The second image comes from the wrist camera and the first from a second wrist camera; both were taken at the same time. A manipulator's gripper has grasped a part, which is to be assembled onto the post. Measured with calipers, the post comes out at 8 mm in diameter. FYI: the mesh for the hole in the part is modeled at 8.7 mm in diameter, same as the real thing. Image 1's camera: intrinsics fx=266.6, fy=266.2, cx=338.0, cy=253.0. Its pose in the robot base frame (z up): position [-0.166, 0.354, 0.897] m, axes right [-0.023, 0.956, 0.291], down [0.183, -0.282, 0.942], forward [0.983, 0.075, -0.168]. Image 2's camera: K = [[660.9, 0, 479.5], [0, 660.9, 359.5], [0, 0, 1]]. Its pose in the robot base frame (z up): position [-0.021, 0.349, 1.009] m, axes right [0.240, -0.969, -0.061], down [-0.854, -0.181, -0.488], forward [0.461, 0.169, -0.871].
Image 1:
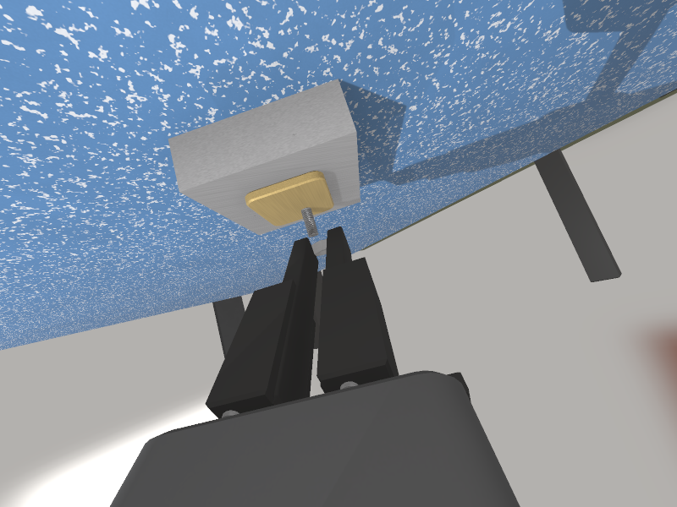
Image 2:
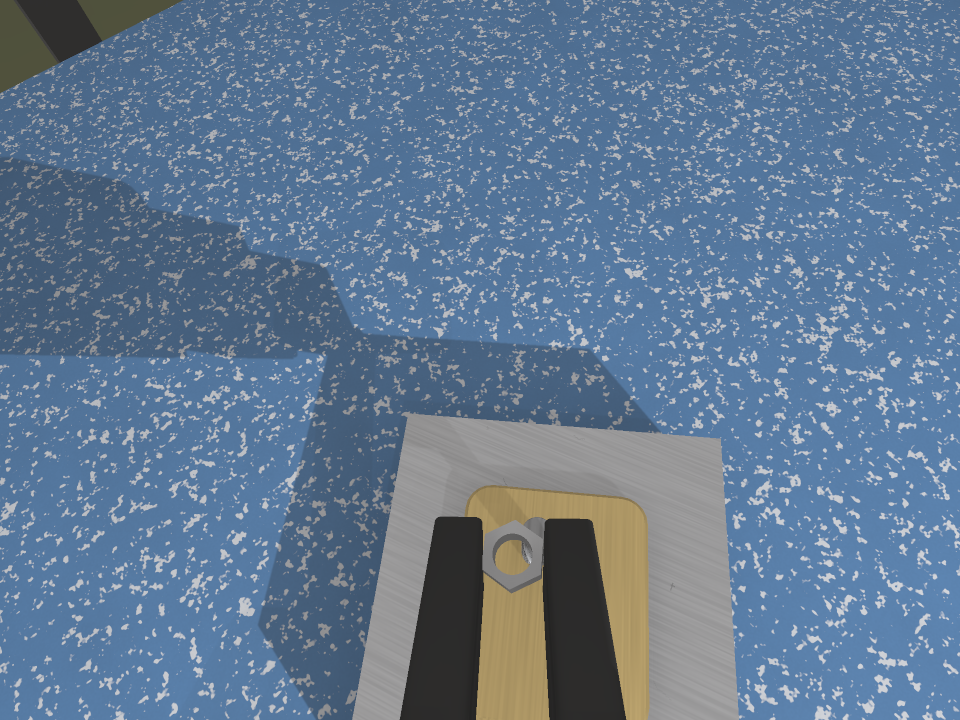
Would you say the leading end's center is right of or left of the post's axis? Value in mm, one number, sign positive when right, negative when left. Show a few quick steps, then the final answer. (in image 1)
Leading end at (321, 243), post at (313, 235)
Gap along the axis ≈ 9.1 mm
Pushed straight on, it lands at (317, 230)
Its miss has a component of 5.1 px right
Scale that way ≈ 1.42 px/mm
Offset = 5.1 / 1.42 = 3.6 mm
Answer: +3.6
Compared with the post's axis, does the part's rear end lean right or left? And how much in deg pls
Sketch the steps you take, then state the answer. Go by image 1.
Leading end at (321, 243)
10 mm back along its center line: (325, 256)
If it were straight, that would be at (325, 256)
The difference has a component of 0.6 px right
At about 1.48 px/mm, that's 0.6 / 1.48 = 0.4 mm
Its rear end leans asin(0.4 / 10) = 2° that way, so its leading end points left
Answer: Right, 2 degrees
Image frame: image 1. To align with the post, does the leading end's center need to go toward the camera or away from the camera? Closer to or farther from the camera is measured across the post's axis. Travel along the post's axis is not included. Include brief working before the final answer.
Image 1: leading end at (321, 243), post at (313, 235)
Image 2: leading end at (514, 559), post at (537, 532)
Let g be the gap along the axis, d the offset away from image 1's camera, and s the offset to the right in image 1
s ≈ 3.6 mm
In image 1 it looks 6.4 mm out along the axis: 0.97 g + 0.26 d = 6.4
In image 2 it looks -6.3 mm out along the axis: 0.25 g + 0.96 d + 0.13 s = -6.3
Solving: g = 9.1 mm, d = -9.4 mm
Answer: Away
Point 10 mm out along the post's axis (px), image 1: (317, 248)
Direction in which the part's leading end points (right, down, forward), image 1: [-0.33, -0.92, 0.23]
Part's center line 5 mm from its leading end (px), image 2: (512, 555)
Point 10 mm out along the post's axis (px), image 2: (538, 521)
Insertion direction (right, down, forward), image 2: [0.06, 0.49, 0.87]
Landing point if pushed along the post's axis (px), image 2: (515, 568)
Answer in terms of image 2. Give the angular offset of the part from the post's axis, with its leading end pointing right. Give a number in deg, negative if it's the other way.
+3
